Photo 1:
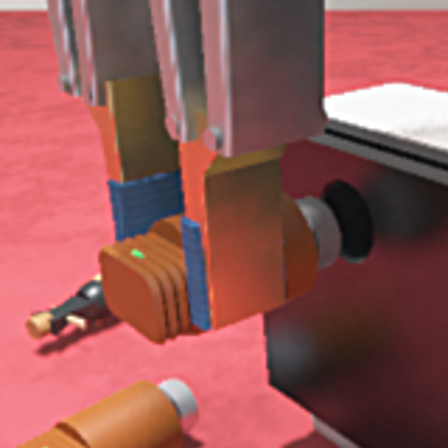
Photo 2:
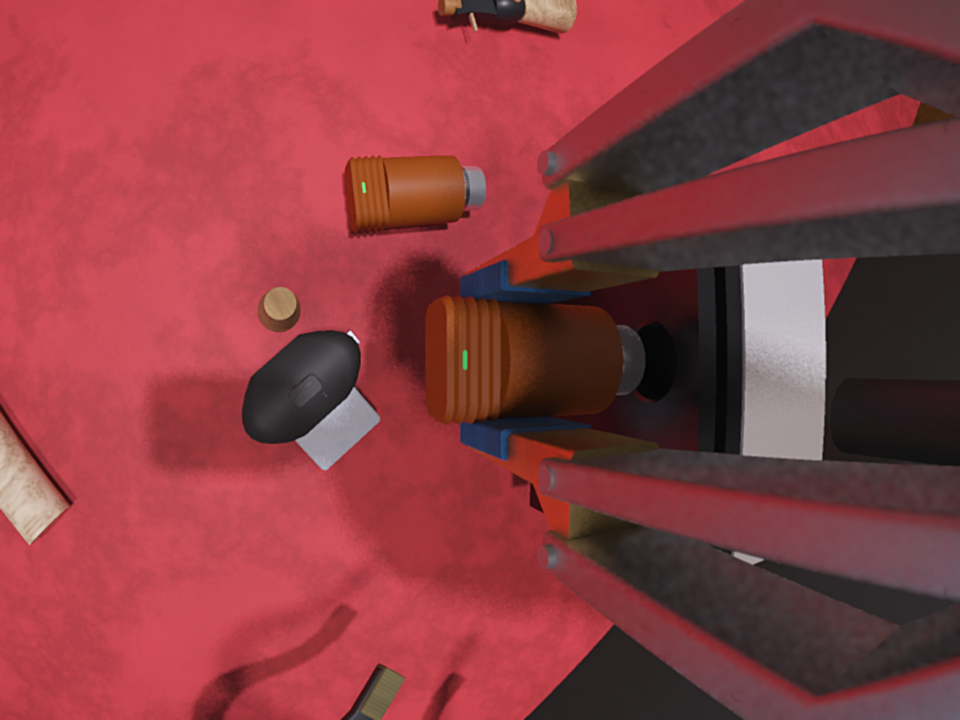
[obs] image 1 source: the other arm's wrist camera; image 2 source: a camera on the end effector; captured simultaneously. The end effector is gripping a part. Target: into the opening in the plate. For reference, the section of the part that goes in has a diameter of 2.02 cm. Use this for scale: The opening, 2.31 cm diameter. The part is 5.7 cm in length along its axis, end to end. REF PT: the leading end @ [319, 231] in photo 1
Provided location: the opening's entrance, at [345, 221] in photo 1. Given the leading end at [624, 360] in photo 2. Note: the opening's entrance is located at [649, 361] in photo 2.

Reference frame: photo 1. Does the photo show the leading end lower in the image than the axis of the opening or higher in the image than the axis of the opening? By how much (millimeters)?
0.2 mm lower
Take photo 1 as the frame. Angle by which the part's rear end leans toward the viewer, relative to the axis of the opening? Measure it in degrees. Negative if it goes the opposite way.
0
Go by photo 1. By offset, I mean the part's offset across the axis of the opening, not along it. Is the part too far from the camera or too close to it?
Too far from the camera, by 0.6 mm.
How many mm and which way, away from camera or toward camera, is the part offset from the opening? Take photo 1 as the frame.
0.6 mm away from the camera.
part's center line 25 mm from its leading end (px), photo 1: [243, 256]
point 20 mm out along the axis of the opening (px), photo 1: [288, 240]
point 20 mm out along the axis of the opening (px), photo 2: [595, 361]
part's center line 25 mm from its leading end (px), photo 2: [551, 360]
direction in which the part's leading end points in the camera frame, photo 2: [0.92, 0.00, 0.38]
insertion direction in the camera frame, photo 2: [0.92, 0.00, 0.38]
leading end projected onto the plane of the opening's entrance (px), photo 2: [648, 360]
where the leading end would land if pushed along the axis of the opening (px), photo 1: [344, 222]
